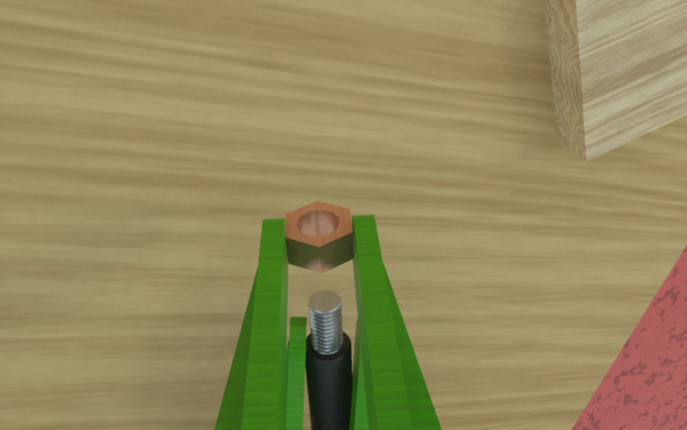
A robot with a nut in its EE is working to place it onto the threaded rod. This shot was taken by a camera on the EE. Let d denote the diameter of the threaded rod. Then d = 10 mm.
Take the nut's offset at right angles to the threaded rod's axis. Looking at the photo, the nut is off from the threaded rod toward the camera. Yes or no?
Yes
